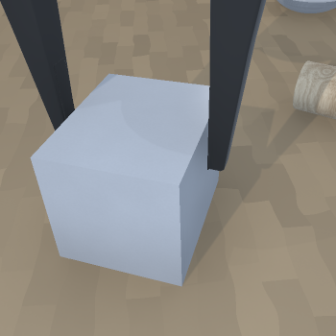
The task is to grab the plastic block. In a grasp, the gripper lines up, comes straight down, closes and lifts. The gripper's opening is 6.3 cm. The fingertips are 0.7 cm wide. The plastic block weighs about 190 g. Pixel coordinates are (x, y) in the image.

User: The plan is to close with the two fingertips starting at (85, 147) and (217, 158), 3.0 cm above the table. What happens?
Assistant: It's held firmly, and lifts cleanly.
